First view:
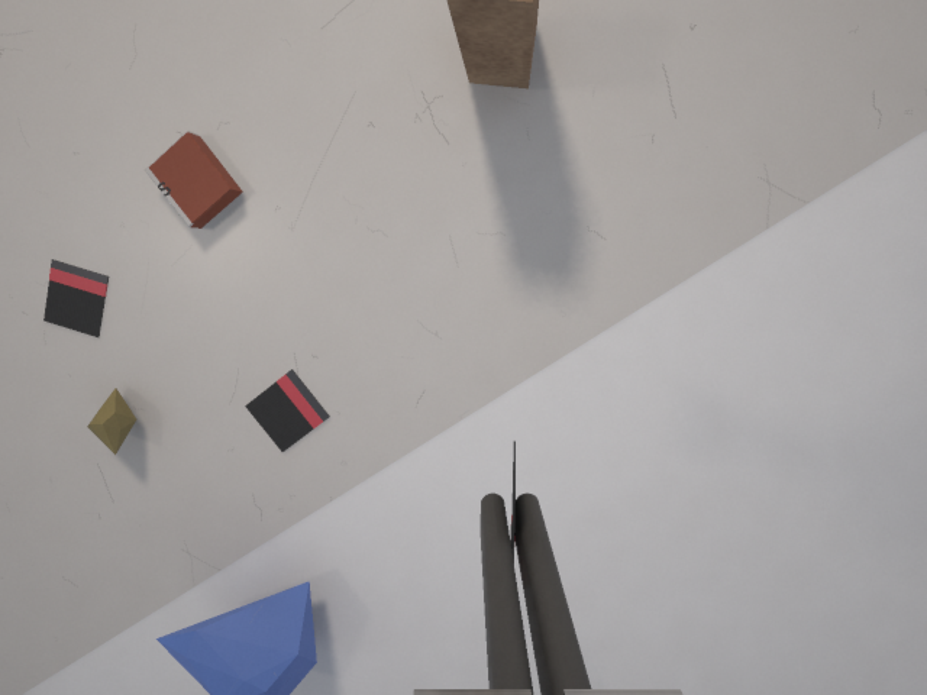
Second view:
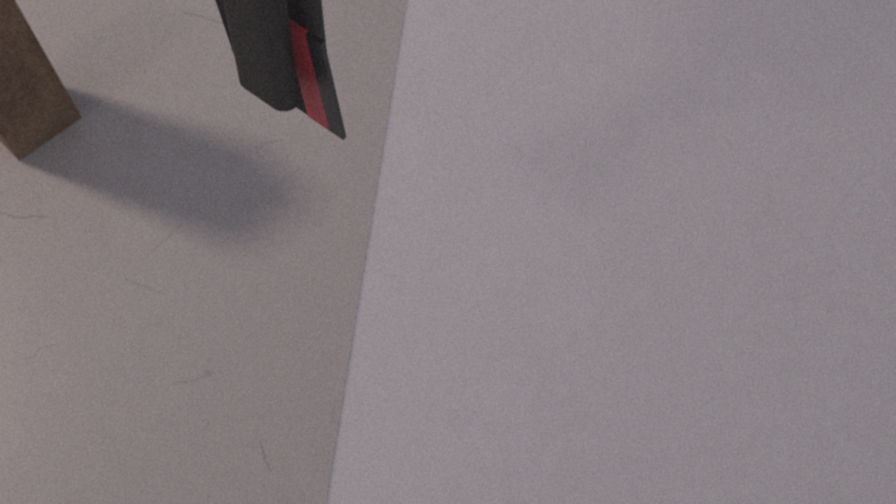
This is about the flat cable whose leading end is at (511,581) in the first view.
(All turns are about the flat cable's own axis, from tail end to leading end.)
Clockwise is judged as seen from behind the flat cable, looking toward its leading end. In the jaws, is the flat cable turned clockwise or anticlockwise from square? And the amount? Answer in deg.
Clockwise, 6°
